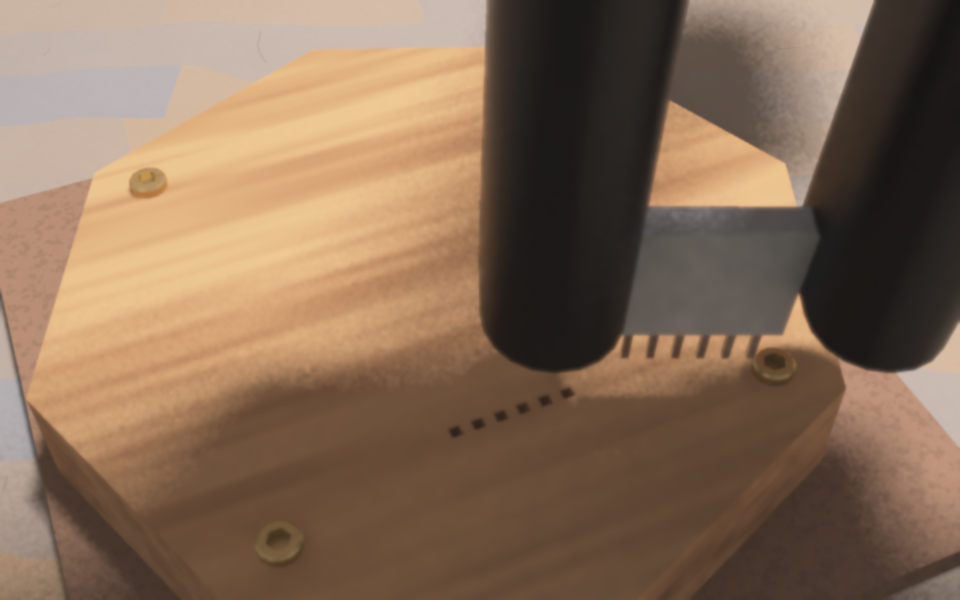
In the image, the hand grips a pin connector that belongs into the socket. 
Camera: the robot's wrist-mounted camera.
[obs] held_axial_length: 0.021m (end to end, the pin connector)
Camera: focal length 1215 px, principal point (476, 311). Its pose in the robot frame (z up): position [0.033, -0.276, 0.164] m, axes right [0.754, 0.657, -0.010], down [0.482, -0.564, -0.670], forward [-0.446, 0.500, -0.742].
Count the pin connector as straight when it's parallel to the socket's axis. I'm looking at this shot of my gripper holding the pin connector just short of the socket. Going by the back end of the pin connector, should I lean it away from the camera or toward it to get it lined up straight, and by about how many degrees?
Away from the camera, 5°

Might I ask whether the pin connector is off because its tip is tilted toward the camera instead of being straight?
No
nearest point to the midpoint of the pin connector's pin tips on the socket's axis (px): (513, 370)

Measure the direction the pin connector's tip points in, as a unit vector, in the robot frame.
[-0.08, 0.05, -1.00]

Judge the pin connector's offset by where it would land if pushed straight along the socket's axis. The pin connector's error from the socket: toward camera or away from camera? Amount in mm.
Away from camera, 4.4 mm.

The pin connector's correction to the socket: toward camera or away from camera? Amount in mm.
Toward camera, 4.4 mm.
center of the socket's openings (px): (512, 411)
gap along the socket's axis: 6.7 mm

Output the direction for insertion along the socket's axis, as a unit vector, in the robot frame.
[0.00, 0.00, -1.00]

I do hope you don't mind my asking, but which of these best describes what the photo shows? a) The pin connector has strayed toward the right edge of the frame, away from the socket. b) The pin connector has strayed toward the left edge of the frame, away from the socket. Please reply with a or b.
a

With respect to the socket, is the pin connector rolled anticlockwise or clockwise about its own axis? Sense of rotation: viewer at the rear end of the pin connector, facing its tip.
clockwise

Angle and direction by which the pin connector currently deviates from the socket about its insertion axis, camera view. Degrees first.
22° clockwise
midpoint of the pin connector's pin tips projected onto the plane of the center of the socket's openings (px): (679, 396)

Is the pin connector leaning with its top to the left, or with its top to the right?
Top to the right

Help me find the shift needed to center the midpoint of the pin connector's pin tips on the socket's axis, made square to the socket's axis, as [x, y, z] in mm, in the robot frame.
[-12.1, -13.0, 0.0]
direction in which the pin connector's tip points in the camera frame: [-0.02, 0.60, 0.80]

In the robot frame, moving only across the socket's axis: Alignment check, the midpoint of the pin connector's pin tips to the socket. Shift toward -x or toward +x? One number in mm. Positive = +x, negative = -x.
-12.1
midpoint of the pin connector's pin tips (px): (687, 355)
